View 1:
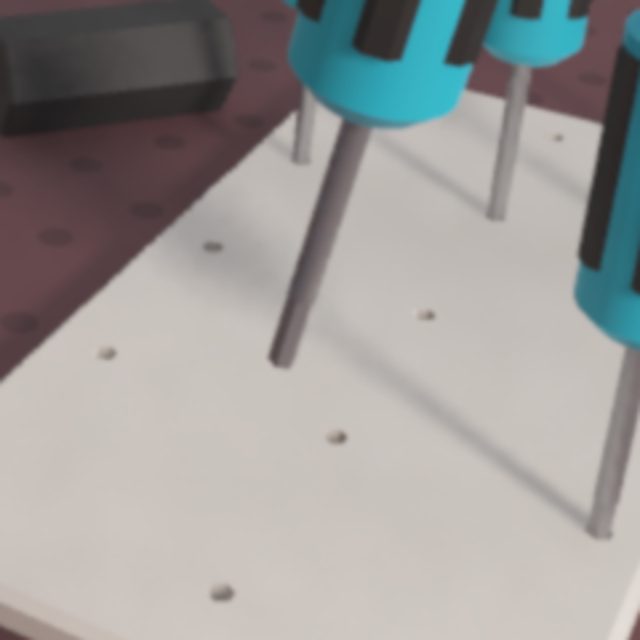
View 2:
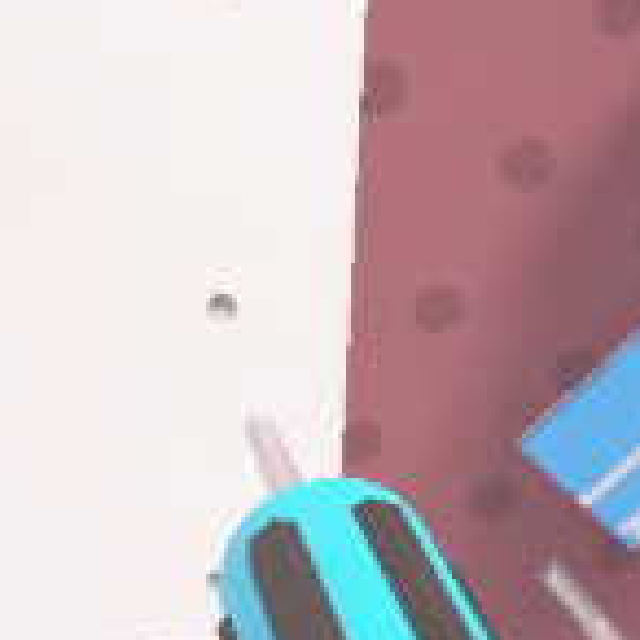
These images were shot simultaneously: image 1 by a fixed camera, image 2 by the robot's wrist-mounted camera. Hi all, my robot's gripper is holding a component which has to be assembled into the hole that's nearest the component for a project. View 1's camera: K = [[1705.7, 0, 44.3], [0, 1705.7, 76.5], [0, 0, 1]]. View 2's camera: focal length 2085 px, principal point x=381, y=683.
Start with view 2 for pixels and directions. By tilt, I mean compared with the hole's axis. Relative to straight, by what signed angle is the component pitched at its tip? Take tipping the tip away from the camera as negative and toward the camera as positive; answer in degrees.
-9°

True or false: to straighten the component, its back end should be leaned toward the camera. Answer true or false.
false

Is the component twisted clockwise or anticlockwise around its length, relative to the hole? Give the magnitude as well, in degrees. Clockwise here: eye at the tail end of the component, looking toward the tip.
Can't tell exactly from this view: somewhere between 16° clockwise and 18° anticlockwise. A closer look or another angle would help.

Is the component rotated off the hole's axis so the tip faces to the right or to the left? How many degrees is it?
3° left

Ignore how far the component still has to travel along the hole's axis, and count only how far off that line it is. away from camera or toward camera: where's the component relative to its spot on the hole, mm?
toward camera, 4 mm

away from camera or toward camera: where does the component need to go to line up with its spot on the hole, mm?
away from camera, 4 mm

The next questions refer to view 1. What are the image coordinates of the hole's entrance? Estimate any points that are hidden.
x=220, y=592

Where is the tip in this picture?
x=280, y=361

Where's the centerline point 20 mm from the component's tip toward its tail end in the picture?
x=323, y=227

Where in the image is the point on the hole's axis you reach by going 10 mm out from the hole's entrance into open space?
x=226, y=531

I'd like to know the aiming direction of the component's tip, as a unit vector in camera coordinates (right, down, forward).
[-0.18, 0.84, 0.51]

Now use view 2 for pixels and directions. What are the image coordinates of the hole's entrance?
x=221, y=308

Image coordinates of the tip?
x=260, y=427

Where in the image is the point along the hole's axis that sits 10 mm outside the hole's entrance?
x=230, y=346

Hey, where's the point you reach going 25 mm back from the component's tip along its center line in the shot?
x=298, y=514

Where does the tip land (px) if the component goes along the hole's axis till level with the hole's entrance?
x=221, y=272

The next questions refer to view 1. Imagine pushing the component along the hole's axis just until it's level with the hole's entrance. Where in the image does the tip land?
x=252, y=605
